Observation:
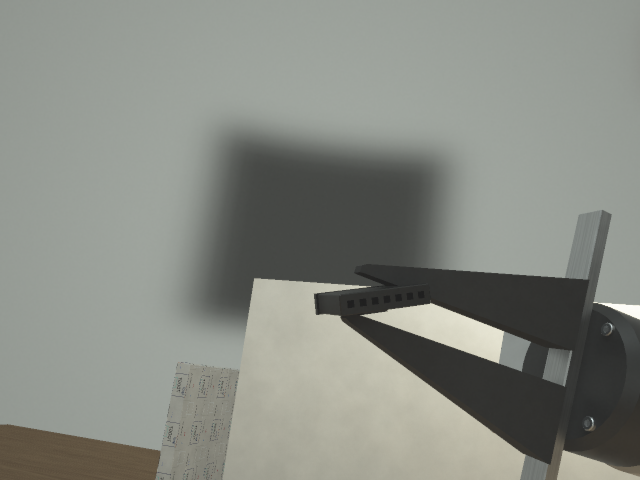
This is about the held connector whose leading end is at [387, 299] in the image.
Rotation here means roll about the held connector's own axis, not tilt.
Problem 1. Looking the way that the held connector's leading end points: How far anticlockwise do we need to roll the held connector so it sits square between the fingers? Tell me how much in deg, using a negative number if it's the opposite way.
25.3
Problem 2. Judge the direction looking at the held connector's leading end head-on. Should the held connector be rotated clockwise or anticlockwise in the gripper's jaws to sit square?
Clockwise
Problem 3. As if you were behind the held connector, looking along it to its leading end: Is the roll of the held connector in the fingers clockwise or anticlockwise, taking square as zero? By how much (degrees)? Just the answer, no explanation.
25.3° clockwise
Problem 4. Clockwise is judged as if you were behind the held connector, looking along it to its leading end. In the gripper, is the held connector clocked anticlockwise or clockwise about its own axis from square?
Clockwise
